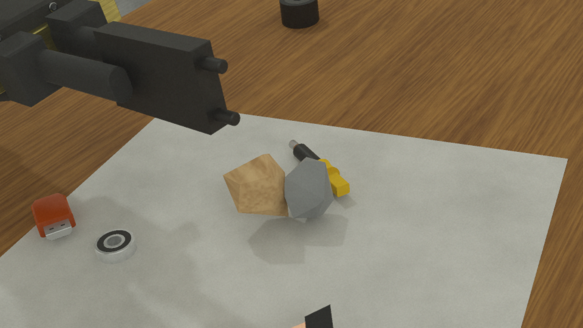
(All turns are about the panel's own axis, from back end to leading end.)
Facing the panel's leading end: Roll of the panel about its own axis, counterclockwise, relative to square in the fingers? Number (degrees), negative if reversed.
-5
